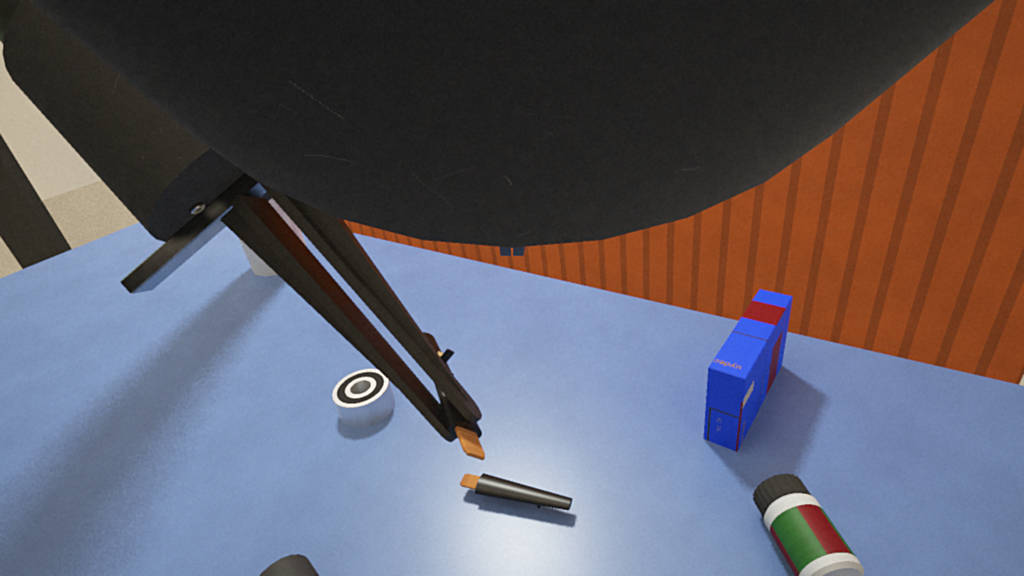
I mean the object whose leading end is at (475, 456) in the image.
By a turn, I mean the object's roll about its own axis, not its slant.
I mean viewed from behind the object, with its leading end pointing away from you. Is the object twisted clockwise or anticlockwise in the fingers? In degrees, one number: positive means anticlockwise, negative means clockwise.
-13
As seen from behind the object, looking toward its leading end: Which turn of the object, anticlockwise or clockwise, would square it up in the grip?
anticlockwise
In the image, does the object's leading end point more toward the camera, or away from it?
toward
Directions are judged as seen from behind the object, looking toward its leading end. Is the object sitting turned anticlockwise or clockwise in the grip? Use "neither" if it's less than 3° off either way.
clockwise
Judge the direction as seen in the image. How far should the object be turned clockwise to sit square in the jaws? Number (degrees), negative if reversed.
13
